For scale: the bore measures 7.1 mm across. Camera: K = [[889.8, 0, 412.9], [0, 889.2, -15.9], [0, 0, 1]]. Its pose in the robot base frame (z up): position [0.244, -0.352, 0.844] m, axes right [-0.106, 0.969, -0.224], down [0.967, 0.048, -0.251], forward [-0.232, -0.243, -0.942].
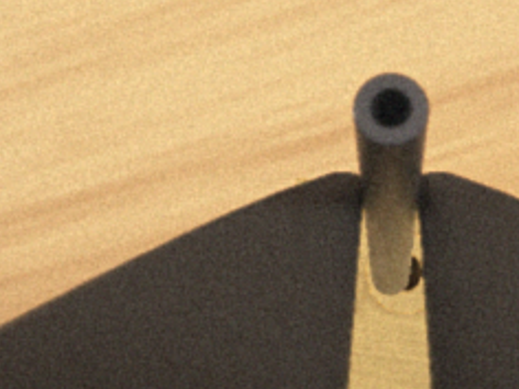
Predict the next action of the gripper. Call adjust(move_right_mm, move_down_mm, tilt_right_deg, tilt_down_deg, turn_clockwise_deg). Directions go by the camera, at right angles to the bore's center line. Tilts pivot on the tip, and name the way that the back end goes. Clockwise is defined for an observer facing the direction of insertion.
adjust(-0.6, 0.2, -14, 12, 0)

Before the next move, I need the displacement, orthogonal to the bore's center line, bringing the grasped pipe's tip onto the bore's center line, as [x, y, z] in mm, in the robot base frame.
[0.2, -0.6, 0.0]

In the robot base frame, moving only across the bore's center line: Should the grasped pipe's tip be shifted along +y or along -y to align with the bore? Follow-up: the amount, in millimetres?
-y, 0.6 mm

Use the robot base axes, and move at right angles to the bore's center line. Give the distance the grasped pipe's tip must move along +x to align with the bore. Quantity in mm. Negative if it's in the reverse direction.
0.2

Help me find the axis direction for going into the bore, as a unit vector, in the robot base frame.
[0.00, 0.00, -1.00]

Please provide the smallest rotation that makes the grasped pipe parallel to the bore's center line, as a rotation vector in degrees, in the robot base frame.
[13, 14, 0]
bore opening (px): [403, 272]
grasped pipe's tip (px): [390, 275]
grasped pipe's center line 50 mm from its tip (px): [390, 212]
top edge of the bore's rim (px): [403, 253]
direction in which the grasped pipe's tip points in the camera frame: [-0.02, 0.45, 0.89]
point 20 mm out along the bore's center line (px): [376, 278]
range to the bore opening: 18.0 cm

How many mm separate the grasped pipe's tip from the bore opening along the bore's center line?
Unclear from nearly end-on: roughly 0 to 16 mm. A look from the side would settle it.
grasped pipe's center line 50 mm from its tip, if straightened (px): [291, 298]
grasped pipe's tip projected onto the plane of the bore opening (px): [406, 271]
